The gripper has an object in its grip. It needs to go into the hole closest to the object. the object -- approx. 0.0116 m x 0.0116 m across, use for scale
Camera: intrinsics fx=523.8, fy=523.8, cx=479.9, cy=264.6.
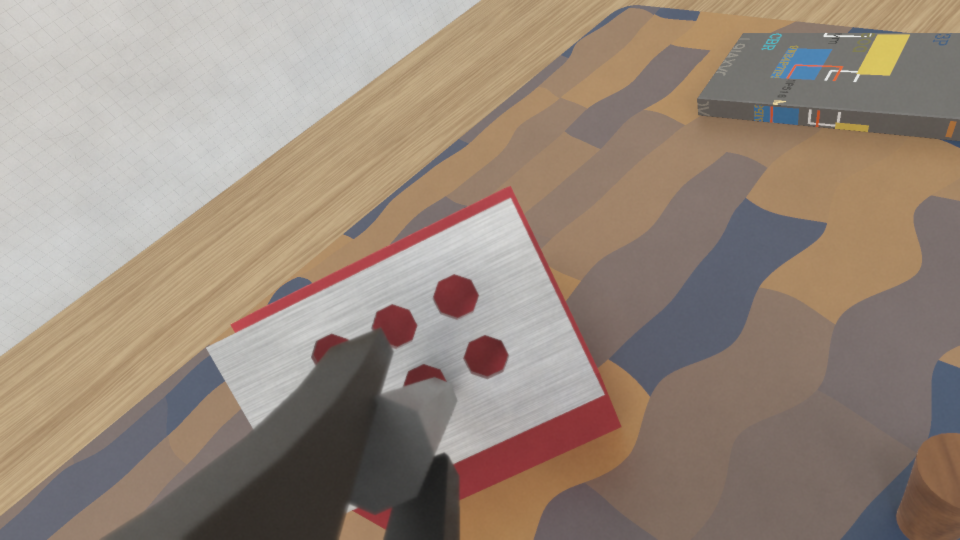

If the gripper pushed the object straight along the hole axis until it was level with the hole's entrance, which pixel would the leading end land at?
(436, 393)

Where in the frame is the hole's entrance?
(425, 385)

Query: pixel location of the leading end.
(434, 400)

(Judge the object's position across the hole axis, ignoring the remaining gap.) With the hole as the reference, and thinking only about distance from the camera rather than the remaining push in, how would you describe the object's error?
Further from the camera than the target

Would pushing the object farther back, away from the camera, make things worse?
Yes

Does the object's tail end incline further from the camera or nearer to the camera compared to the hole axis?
Nearer

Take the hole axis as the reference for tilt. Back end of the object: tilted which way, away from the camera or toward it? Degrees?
Toward the camera, 19°

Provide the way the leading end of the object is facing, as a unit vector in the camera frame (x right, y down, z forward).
[-0.01, 0.19, 0.98]

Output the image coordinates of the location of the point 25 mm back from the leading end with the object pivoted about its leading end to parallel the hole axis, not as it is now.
(424, 444)

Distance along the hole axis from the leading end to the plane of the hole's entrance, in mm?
5 mm

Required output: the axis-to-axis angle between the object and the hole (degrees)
19 deg
